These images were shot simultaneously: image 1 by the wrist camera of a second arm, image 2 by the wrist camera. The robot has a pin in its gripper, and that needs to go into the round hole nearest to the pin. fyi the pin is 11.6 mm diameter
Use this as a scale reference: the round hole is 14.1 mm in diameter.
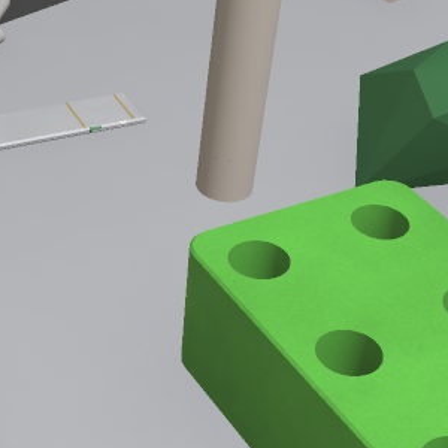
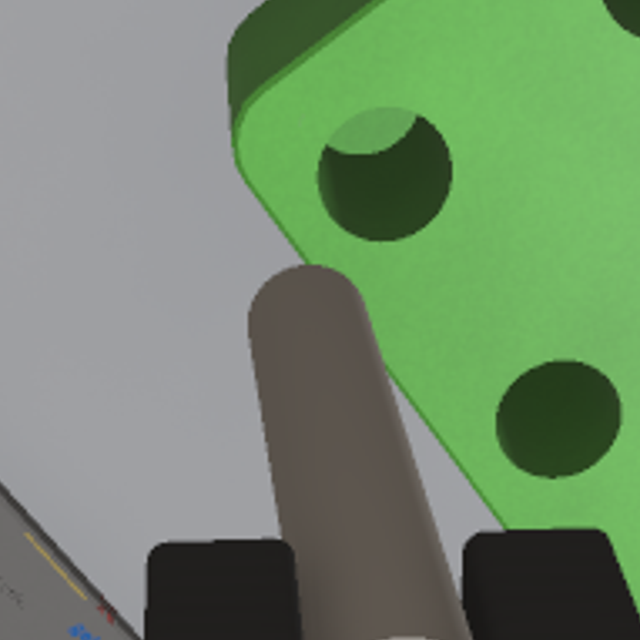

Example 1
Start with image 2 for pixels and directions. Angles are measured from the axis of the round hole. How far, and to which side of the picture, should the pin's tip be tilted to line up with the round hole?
2° to the right
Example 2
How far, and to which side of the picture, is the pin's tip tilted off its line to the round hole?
2° to the left
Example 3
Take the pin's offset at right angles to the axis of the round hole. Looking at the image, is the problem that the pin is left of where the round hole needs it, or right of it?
It's left of it.
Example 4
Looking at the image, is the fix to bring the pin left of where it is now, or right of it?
The fix is to bring it right.
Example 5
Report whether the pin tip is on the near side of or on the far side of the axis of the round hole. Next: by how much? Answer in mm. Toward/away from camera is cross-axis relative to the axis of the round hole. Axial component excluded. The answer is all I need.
5.2 mm to the far side
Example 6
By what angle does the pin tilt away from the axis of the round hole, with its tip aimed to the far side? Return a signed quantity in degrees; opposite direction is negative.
1
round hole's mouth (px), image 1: (259, 259)
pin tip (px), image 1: (224, 186)
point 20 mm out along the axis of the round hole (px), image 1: (269, 184)
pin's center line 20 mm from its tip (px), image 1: (235, 97)
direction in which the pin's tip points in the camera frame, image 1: [-0.12, 0.75, 0.65]
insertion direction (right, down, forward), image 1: [-0.09, 0.74, 0.66]
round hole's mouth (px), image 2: (384, 175)
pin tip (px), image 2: (307, 323)
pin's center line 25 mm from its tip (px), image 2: (330, 419)
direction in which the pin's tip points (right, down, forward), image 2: [-0.05, -0.52, 0.86]
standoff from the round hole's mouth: 23.1 mm
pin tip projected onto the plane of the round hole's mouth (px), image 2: (296, 246)
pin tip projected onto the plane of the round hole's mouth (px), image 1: (215, 275)
